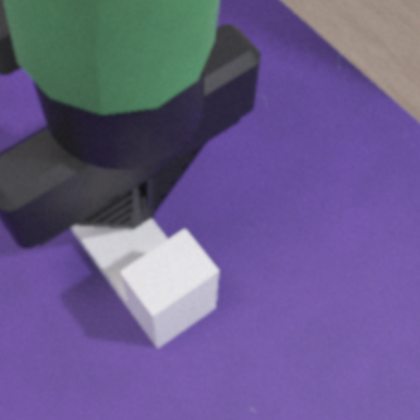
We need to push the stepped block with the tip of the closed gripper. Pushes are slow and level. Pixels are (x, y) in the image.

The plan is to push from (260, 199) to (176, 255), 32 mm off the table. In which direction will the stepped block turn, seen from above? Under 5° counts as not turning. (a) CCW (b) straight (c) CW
b
